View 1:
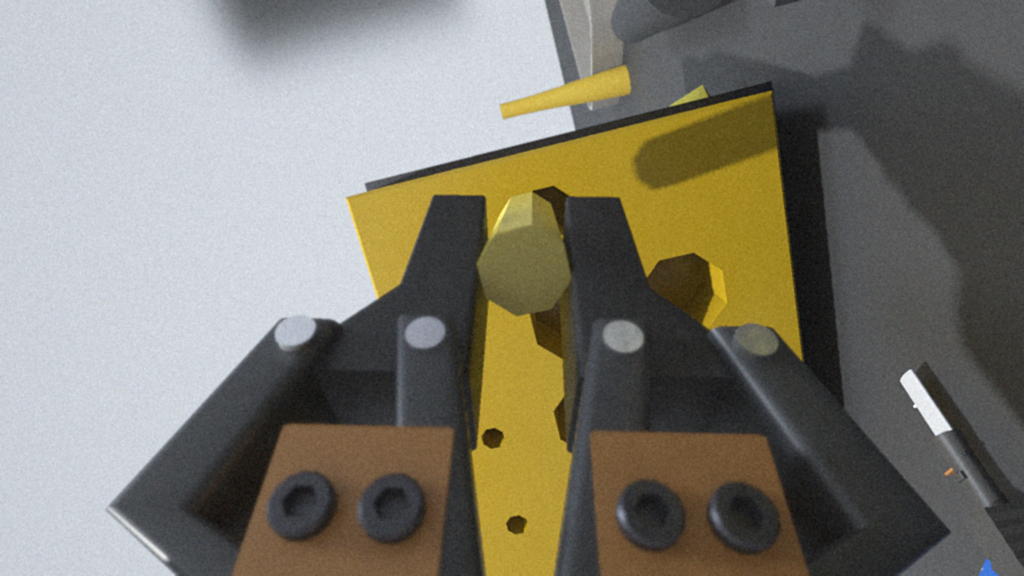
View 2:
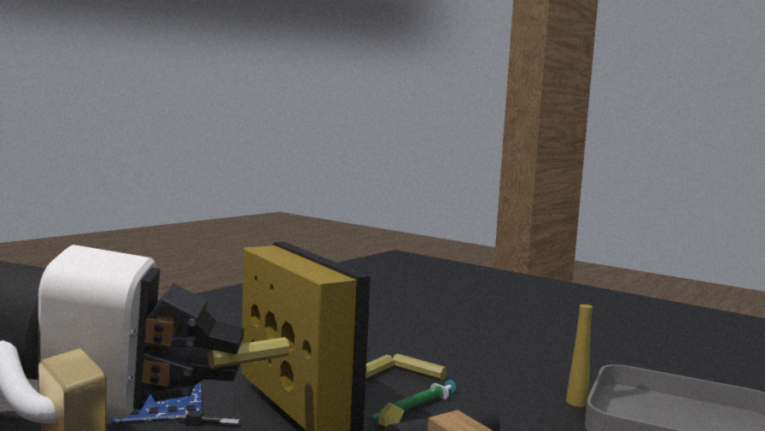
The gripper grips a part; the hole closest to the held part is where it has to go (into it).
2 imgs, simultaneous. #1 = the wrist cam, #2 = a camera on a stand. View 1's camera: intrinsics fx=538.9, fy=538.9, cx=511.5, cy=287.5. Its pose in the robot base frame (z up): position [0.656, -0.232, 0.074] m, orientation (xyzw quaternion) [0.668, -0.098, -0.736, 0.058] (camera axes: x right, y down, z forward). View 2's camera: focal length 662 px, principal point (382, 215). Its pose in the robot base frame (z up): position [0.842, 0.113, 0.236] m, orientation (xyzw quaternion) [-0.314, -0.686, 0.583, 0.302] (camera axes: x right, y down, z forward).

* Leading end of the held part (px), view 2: (285, 346)
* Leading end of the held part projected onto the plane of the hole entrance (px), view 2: (308, 343)
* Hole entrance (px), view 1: (548, 212)
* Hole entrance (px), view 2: (306, 349)
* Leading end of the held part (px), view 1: (527, 219)
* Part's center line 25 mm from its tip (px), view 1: (526, 237)
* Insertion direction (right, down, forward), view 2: [0.83, -0.04, 0.56]
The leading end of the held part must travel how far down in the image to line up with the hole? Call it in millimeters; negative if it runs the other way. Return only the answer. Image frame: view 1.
0.3
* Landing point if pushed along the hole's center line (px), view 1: (527, 211)
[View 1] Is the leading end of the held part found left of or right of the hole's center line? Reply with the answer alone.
Left
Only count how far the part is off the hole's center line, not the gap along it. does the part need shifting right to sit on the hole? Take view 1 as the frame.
yes
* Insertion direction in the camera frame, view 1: [0.03, -0.25, 0.97]
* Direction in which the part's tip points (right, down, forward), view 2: [0.83, -0.03, 0.56]
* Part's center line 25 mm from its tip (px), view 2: (252, 352)
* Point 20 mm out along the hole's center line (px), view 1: (551, 223)
